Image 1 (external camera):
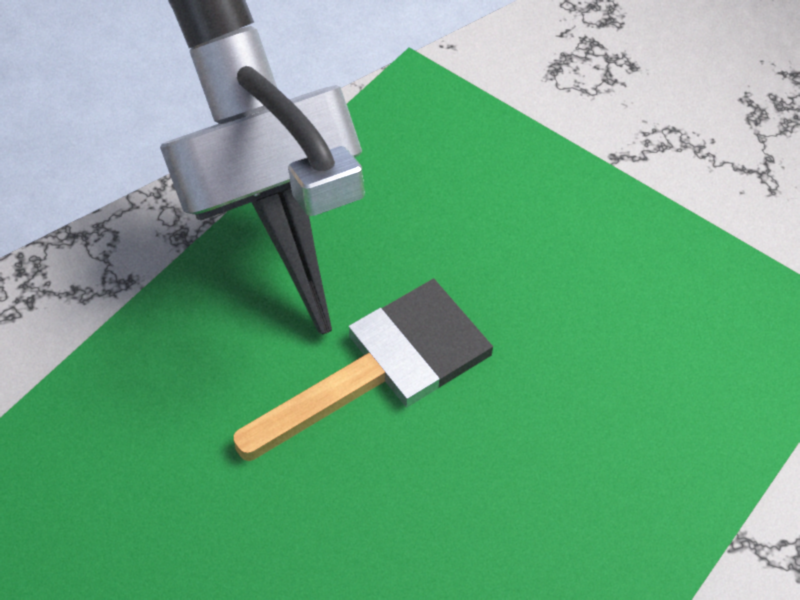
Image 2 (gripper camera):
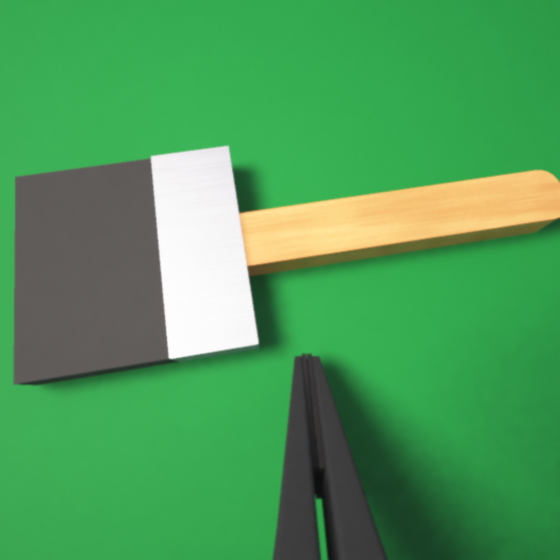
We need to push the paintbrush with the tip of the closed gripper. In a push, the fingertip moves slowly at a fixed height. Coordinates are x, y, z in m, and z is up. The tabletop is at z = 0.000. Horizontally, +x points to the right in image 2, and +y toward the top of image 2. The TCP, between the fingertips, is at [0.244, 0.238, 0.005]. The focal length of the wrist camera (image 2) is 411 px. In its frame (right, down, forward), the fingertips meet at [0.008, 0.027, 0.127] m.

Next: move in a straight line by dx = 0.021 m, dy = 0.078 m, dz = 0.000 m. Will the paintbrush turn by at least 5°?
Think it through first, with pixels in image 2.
The push goes from [305, 368] to [360, 147].
In image 2, it goes mostly up.
The center of mass is at [226, 248].
The push's line passes right of the center of mass.
Pushing up, right of the center of mass, turns it counterclockwise.
Answer: Yes
